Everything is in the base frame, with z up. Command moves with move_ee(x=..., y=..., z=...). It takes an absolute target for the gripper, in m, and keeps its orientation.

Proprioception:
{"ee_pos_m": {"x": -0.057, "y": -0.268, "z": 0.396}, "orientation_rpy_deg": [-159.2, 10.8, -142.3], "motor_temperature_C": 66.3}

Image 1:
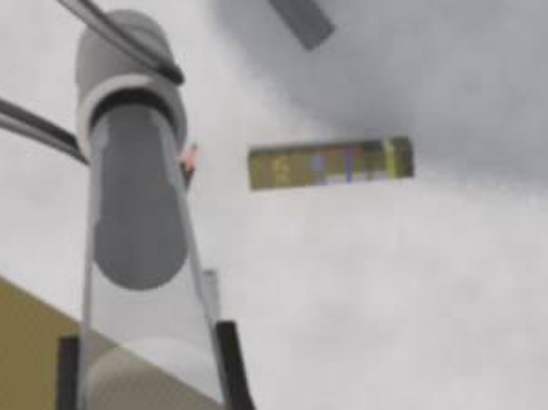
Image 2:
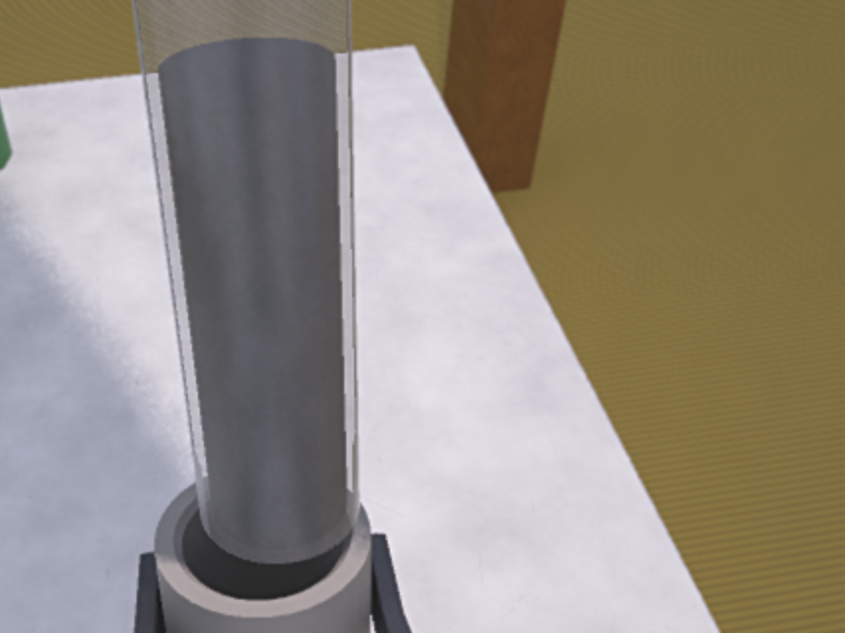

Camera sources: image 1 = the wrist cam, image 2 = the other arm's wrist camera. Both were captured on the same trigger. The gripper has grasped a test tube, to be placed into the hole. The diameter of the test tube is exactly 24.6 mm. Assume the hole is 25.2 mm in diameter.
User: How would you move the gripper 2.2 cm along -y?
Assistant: move_ee(x=-0.057, y=-0.290, z=0.396)
